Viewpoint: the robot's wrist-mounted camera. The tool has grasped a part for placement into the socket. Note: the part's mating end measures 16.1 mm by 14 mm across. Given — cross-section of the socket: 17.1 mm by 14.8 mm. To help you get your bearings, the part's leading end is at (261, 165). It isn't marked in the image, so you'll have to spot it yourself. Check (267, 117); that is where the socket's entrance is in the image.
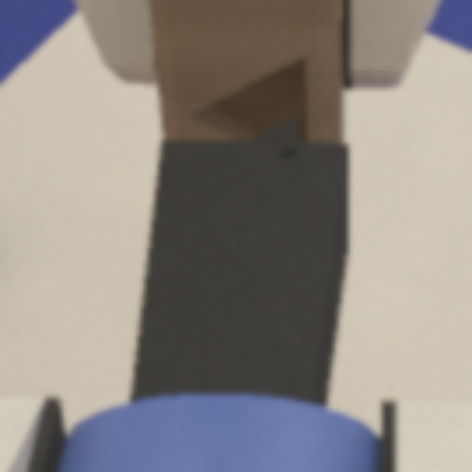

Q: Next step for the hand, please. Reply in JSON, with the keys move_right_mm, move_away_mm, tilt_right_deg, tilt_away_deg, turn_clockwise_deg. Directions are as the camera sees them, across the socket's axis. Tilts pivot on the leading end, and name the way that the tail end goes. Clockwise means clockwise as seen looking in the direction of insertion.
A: {"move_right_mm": 0.0, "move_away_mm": 0.0, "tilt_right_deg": 0, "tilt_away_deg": 0, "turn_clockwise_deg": 0}

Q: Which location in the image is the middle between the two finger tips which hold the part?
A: (225, 440)

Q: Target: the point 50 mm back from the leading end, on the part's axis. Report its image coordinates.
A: (224, 450)

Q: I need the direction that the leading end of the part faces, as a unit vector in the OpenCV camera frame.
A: [-0.02, -0.66, 0.75]

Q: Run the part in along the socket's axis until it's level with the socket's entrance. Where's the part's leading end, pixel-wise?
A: (267, 117)
